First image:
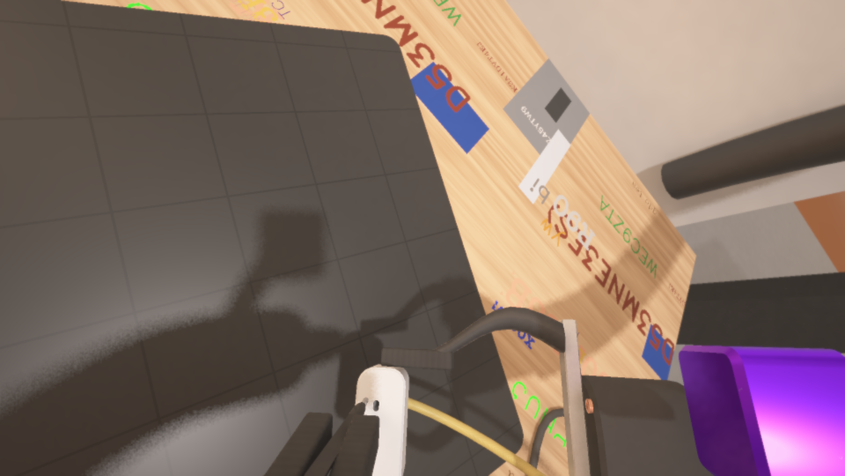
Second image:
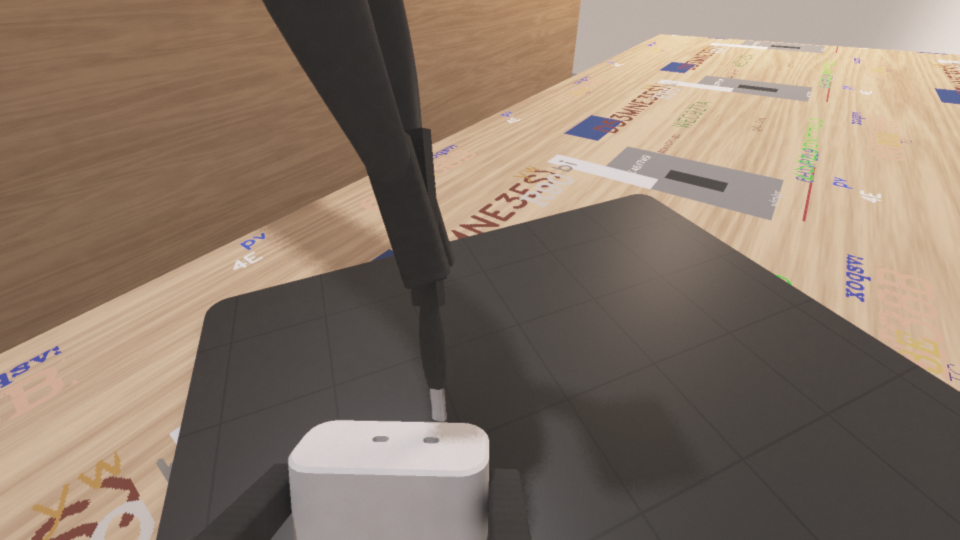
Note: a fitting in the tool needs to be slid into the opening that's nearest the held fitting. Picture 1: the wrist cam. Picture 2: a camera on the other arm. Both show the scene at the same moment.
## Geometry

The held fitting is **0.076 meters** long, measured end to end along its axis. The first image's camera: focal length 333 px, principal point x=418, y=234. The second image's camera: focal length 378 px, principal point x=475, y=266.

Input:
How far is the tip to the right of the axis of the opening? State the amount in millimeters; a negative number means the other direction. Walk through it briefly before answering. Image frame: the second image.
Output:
Tip at x=439, y=418, opening at x=431, y=440
Gap along the axis ≈ 3.7 mm
Pushed straight in, it lands at x=439, y=430
Its miss has a component of 8.6 px to the right
Scale that way ≈ 3.67 px/mm
Offset = 8.6 / 3.67 = 2.3 mm
=> 2.3
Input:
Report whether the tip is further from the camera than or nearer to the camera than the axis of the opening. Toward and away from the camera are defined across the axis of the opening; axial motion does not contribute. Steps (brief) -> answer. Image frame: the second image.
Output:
The second image: tip at x=439, y=418, opening at x=431, y=440
The first image: tip at x=364, y=402, opening at x=376, y=405
Let g be the gap along the axis, d the offset away from the second image's camera, and s the offset to the right in the second image
s ≈ 2.3 mm
In the second image it looks 5.4 mm out along the axis: 0.83 g + 0.55 d - 0.01 s = 5.4
In the first image it looks -4.5 mm across the axis (right is positive): -0.66 d - 0.75 s = -4.5
Solving: g = 3.7 mm, d = 4.2 mm
=> Further
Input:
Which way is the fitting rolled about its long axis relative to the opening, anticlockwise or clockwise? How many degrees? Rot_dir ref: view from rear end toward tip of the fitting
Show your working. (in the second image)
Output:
Across its tip, its midline runs from x=433, y=416 to x=446, y=420
Matched to the opening, that would run from x=432, y=418 to x=447, y=418
So it's rolled about 25° clockwise
=> Clockwise, 25 deg
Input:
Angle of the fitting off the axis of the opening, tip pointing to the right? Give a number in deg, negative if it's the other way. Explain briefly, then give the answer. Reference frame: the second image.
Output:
Tip at x=439, y=418
50 mm back along its center line: x=422, y=240
If it were straight, that would be at x=438, y=239
The difference has a component of 15.6 px to the left
At about 3.94 px/mm, that's 15.6 / 3.94 = 4.0 mm
Its rear end leans asin(4.0 / 50) = 5° that way, so its tip points to the right
=> 5
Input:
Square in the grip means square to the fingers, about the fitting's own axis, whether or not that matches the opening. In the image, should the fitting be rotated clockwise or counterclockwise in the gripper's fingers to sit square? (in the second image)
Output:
counterclockwise
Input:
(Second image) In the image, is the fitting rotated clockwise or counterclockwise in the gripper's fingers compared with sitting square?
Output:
clockwise
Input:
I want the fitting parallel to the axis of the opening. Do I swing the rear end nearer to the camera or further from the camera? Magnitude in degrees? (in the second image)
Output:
Further, 1 deg
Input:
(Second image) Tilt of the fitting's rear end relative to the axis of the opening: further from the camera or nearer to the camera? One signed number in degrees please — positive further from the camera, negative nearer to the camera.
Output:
-1
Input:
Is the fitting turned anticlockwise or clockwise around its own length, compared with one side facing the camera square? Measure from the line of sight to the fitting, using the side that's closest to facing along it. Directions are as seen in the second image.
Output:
Clockwise
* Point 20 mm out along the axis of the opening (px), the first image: x=367, y=415
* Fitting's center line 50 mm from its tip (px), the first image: x=335, y=447
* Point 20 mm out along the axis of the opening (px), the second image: x=430, y=369
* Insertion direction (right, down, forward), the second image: [-0.01, 0.99, 0.16]
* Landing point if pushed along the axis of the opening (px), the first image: x=366, y=400
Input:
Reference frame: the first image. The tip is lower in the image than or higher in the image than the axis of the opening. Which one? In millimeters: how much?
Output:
Higher, 2.0 mm
